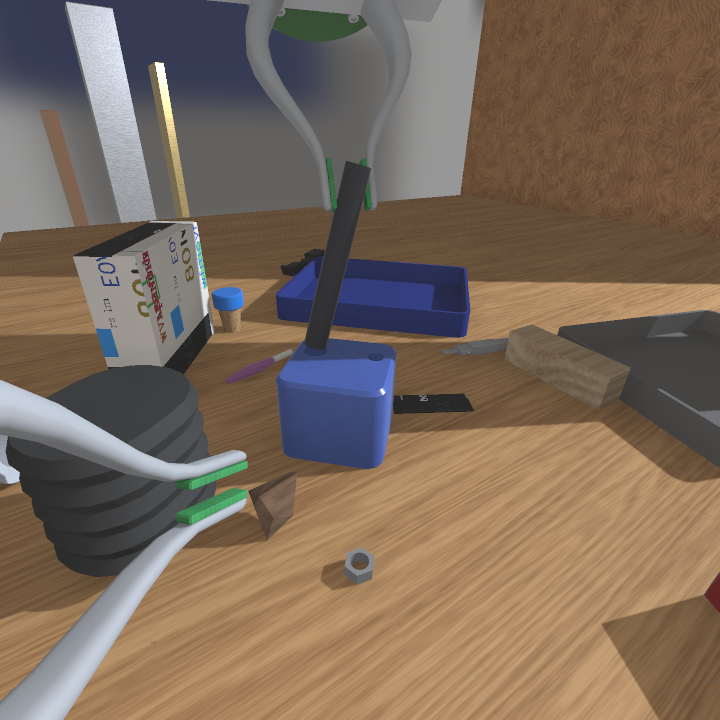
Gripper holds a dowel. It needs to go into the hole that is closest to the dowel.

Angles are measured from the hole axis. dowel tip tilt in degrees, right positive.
-14
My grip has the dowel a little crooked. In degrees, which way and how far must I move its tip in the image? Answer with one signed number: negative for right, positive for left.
-14°
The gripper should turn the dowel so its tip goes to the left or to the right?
So the tip goes to the right.
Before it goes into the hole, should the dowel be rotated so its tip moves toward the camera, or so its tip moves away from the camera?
It should be rotated so its tip moves away from the camera.
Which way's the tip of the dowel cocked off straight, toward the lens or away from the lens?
Toward
